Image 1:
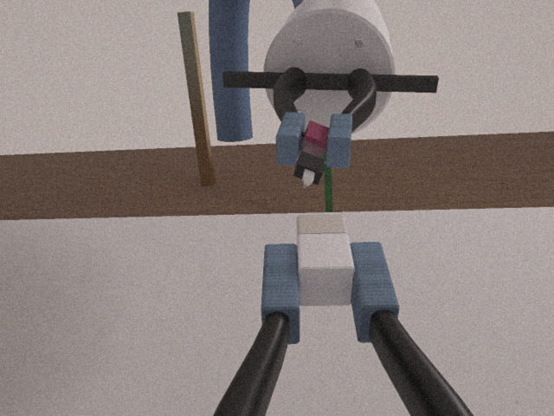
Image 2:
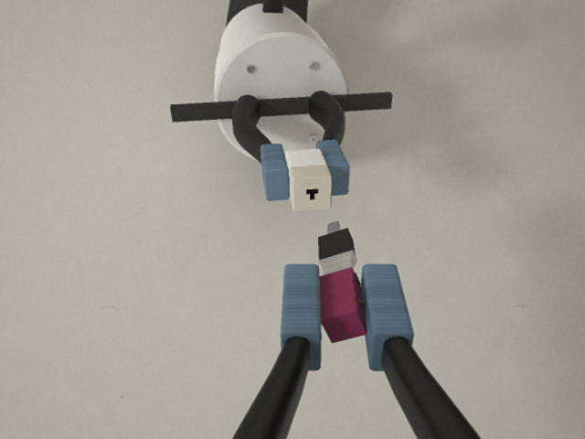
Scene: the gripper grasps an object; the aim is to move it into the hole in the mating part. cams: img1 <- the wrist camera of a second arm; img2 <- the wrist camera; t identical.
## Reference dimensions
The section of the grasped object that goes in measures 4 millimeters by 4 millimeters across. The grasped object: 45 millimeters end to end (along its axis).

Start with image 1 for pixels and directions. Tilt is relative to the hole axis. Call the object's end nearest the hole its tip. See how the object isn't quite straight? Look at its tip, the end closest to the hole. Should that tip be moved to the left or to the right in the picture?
Right
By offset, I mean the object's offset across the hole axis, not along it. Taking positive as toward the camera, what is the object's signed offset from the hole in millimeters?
+2.7 mm
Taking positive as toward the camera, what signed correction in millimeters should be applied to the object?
-2.7 mm
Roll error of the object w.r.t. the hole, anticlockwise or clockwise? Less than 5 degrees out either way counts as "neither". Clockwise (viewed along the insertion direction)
anticlockwise
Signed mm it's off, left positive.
3.3 mm
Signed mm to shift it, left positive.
-3.3 mm
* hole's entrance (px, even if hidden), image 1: (319, 232)
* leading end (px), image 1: (305, 186)
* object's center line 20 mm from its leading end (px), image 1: (311, 159)
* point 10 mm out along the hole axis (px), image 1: (317, 214)
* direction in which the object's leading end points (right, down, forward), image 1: [-0.15, 0.56, -0.82]
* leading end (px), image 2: (334, 223)
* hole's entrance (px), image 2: (312, 194)
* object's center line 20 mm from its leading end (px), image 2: (337, 262)
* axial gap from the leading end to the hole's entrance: 23.7 mm
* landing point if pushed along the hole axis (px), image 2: (321, 188)
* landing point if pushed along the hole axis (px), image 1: (308, 227)
